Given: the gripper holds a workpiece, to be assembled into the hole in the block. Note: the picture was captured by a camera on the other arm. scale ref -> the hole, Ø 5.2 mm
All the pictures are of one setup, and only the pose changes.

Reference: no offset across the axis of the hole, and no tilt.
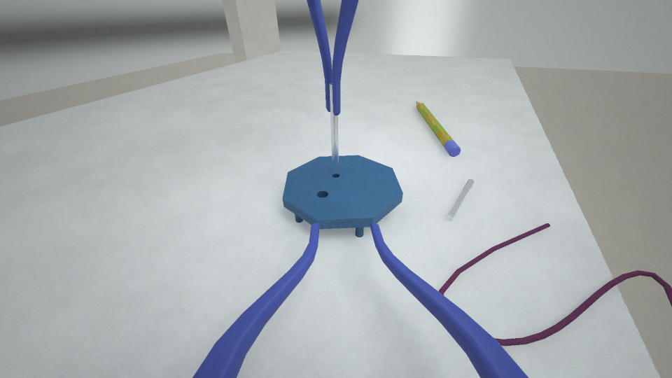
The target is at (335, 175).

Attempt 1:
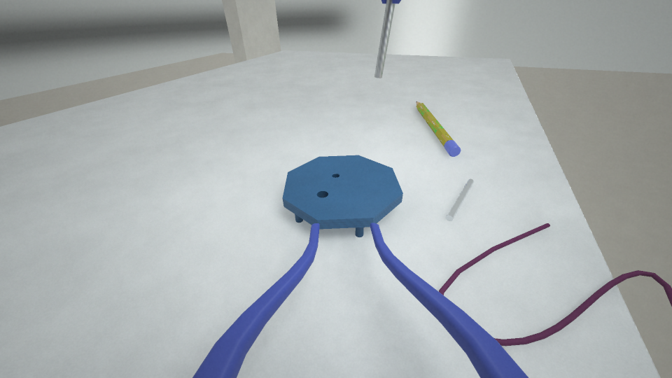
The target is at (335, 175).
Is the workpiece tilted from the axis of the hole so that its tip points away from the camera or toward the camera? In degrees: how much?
0°
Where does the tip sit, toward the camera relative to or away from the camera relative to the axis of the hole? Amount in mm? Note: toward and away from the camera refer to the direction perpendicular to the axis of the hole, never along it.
Away, 7.3 mm
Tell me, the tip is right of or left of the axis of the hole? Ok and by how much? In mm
Right, 25.7 mm
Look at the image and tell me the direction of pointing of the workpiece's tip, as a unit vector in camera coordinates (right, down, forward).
[-0.09, 0.82, 0.57]

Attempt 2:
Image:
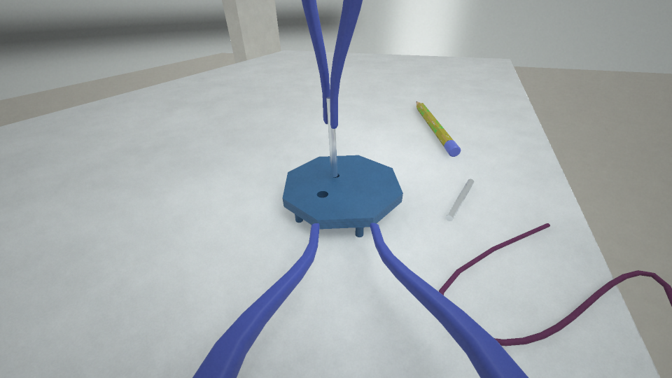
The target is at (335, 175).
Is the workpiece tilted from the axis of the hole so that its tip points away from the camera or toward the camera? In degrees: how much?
Toward, 2°
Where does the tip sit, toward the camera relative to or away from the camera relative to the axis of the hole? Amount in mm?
Toward, 3.3 mm
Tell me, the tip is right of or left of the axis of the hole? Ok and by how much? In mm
Left, 1.0 mm
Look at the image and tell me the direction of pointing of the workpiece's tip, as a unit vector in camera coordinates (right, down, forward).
[0.04, 0.84, 0.55]

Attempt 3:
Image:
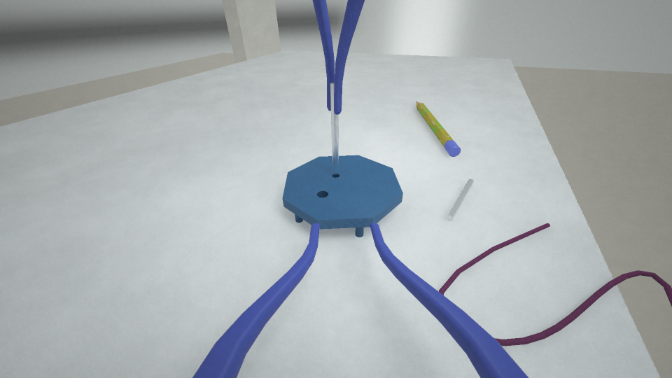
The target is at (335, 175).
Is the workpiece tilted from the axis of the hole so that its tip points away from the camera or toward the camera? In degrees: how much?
0°
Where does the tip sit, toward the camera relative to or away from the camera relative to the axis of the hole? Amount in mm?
Away, 0.2 mm
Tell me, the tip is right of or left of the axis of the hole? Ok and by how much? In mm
Right, 0.2 mm
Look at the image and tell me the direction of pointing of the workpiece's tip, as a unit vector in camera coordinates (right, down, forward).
[0.02, 0.82, 0.57]

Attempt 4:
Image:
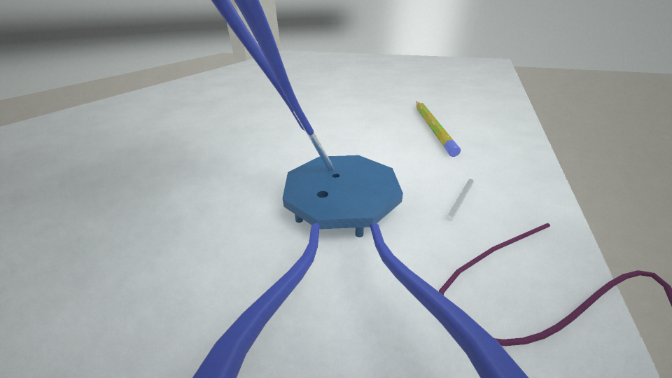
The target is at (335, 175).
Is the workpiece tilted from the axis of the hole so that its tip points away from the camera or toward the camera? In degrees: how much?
Away, 13°
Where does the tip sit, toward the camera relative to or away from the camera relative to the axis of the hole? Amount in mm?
Away, 6.2 mm
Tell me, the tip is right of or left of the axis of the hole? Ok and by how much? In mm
Left, 3.0 mm
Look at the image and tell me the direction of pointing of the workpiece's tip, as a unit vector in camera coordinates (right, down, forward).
[0.38, 0.61, 0.69]
